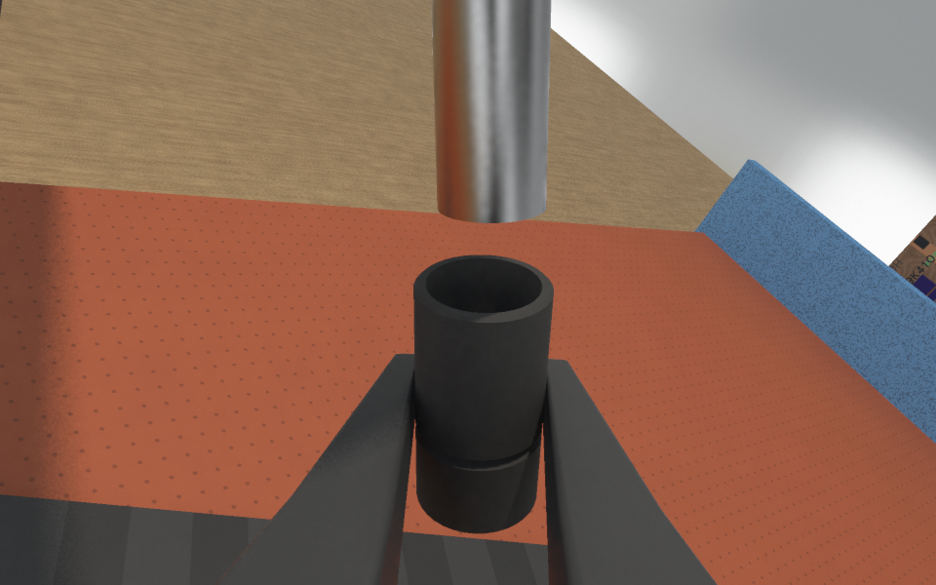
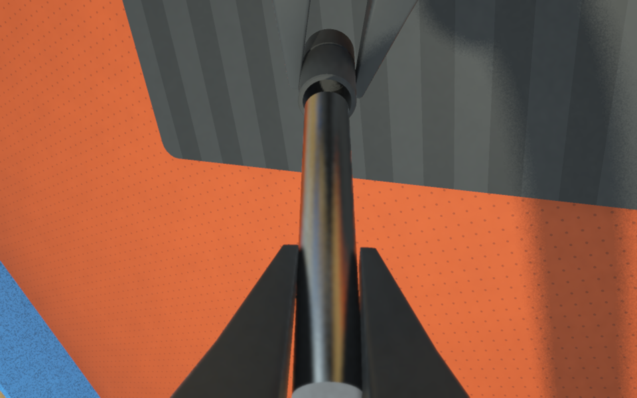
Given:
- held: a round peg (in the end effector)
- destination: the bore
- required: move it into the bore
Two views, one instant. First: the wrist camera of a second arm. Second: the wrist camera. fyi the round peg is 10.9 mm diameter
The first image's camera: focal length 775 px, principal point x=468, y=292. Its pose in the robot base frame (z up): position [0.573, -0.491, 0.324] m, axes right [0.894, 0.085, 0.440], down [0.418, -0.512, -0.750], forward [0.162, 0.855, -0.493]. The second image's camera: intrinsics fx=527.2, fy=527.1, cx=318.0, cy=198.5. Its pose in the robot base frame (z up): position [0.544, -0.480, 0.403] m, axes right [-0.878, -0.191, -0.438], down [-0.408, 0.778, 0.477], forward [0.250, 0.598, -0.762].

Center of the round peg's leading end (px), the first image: x=491, y=206
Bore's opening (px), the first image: x=483, y=283
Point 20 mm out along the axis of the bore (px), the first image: x=490, y=105
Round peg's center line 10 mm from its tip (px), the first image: x=491, y=105
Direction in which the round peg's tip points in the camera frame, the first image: [0.01, 0.92, 0.38]
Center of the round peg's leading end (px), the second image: x=326, y=110
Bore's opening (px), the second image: x=327, y=102
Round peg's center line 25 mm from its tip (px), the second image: x=326, y=181
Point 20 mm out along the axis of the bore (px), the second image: x=325, y=144
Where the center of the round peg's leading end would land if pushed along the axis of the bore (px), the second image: x=327, y=89
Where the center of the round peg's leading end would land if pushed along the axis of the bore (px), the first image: x=487, y=300
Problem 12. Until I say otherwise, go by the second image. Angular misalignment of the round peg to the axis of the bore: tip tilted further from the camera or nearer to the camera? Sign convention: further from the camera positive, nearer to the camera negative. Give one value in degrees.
-6
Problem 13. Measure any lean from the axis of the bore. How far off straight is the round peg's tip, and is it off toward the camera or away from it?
6°, toward the camera
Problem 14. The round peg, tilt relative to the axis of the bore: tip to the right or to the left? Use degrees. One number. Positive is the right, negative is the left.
-1
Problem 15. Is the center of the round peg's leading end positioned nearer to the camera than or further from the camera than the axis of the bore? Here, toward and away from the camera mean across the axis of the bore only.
Nearer
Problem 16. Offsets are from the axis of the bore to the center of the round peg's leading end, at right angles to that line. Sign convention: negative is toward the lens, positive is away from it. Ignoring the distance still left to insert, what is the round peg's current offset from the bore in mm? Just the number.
-3.7
